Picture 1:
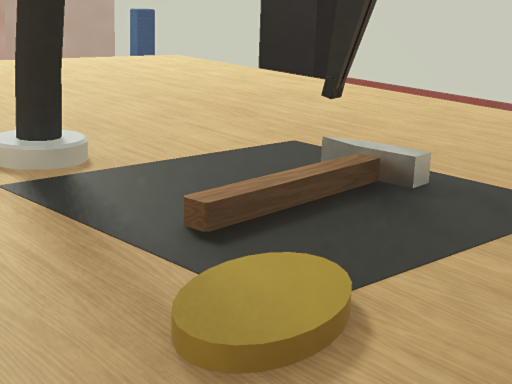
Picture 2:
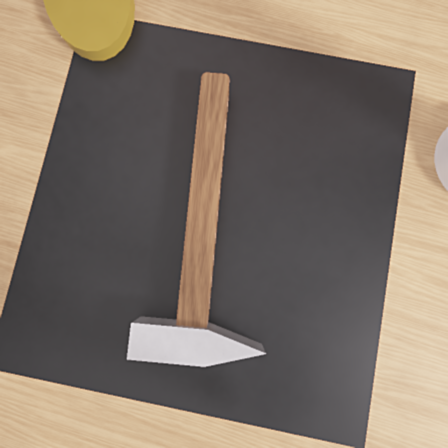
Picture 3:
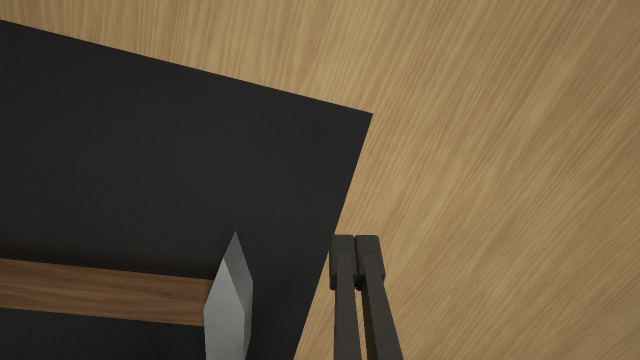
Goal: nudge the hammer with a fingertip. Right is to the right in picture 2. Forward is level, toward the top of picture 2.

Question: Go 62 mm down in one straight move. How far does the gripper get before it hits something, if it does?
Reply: About 54 mm
